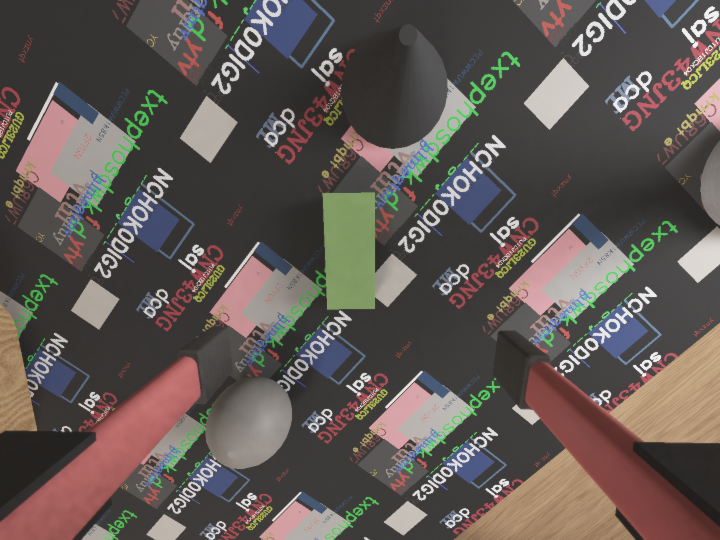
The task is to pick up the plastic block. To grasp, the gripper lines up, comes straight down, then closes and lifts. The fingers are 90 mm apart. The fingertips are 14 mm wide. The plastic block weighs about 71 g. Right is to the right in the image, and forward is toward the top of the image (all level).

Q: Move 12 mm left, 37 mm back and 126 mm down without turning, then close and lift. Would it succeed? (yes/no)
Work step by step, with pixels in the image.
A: Open fingertips: (295, 313) and (401, 314)
Their height above the table: 7 mm
Way in: clear.
Between the pads: nothing. They close 4 mm to the side of it.
Answer: no
